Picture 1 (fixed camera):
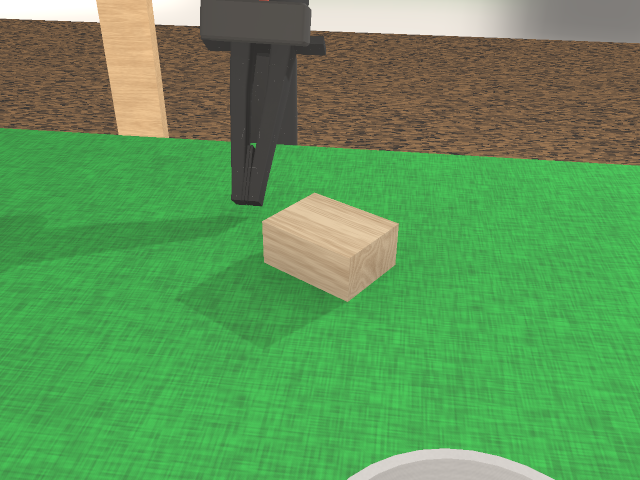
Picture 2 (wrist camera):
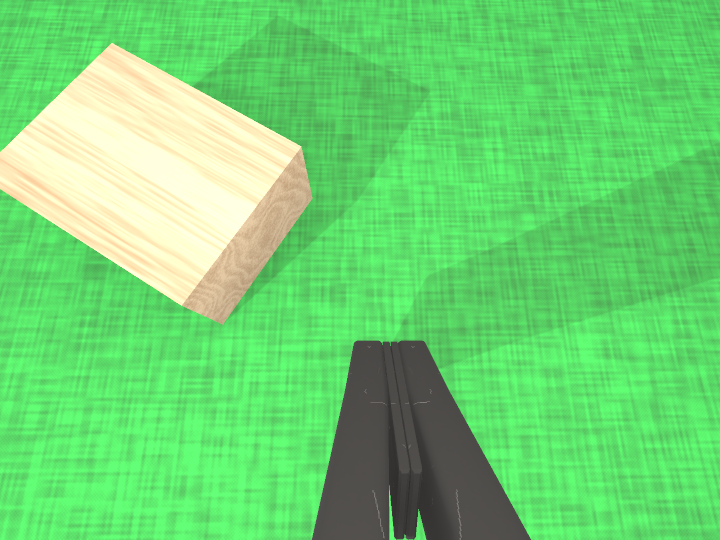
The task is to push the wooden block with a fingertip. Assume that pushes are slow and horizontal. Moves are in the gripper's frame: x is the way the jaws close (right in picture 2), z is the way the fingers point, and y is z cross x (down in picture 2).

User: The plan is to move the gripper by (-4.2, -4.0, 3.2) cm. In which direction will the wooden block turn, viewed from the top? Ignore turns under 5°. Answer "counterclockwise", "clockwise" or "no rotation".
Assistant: counterclockwise

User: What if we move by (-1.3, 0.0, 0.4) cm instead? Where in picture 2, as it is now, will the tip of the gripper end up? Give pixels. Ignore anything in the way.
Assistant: (340, 360)

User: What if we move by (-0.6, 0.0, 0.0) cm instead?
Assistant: (365, 368)
